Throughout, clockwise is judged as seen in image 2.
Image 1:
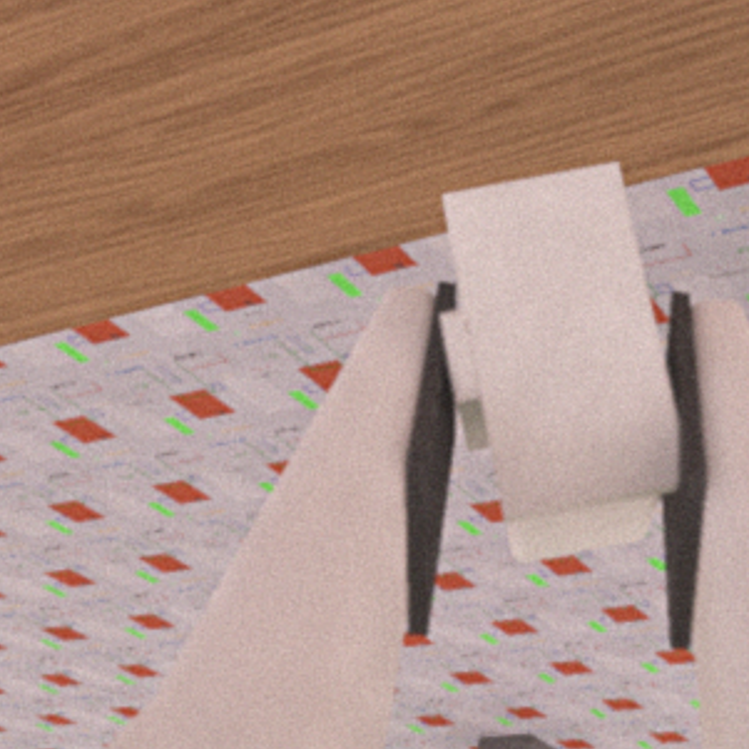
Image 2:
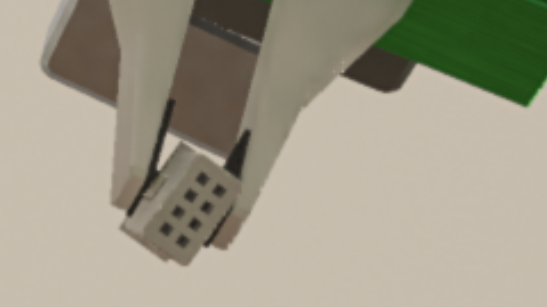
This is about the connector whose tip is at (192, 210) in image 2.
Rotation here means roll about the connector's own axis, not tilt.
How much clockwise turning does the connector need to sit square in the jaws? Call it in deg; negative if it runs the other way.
-14
